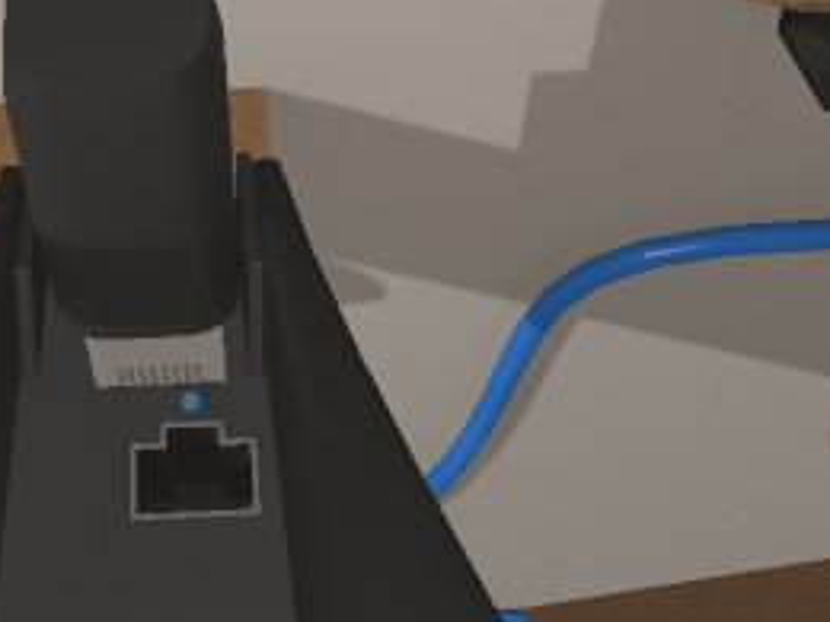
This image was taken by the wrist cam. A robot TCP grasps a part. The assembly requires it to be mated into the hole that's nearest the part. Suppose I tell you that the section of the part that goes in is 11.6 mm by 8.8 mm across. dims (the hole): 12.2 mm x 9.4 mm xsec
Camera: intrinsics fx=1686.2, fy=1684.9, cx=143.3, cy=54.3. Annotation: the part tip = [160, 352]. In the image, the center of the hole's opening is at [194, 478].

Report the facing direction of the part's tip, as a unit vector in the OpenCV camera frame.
[0.08, 0.60, 0.80]
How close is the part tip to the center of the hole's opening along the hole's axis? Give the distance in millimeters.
29.5 mm
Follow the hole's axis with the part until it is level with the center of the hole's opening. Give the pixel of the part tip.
[180, 480]
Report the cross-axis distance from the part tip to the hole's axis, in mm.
1.4 mm
